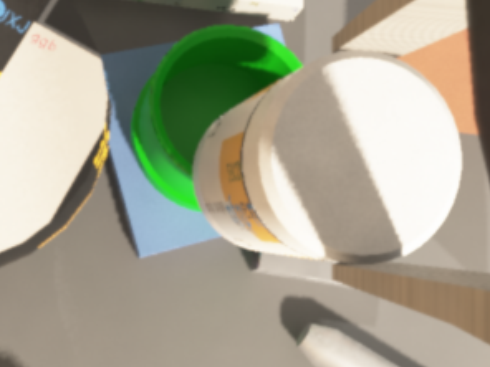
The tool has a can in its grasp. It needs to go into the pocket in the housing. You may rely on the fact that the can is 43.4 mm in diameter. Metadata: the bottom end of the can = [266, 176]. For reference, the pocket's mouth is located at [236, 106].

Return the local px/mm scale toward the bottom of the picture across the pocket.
3.2
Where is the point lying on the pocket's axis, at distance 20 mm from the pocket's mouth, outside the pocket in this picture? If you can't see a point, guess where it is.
[250, 90]
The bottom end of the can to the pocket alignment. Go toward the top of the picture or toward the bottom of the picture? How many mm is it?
up, 23.0 mm
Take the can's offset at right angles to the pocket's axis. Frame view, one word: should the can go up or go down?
up
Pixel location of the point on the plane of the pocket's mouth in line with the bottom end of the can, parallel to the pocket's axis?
[257, 182]
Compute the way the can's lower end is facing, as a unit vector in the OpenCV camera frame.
[-0.36, 0.00, 0.93]
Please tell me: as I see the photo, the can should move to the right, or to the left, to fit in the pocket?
To the left
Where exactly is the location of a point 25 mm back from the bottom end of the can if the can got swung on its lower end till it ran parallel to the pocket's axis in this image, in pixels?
[287, 162]
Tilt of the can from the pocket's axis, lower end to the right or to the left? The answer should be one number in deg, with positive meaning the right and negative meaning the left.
-1
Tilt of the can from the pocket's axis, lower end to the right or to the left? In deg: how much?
left, 1°
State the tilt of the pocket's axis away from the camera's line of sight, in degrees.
17°
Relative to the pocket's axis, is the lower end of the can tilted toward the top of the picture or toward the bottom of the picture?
up
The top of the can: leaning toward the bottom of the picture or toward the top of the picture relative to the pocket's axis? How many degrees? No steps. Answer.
down, 6°
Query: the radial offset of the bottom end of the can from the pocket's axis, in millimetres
24.0 mm
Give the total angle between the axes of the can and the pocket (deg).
6°
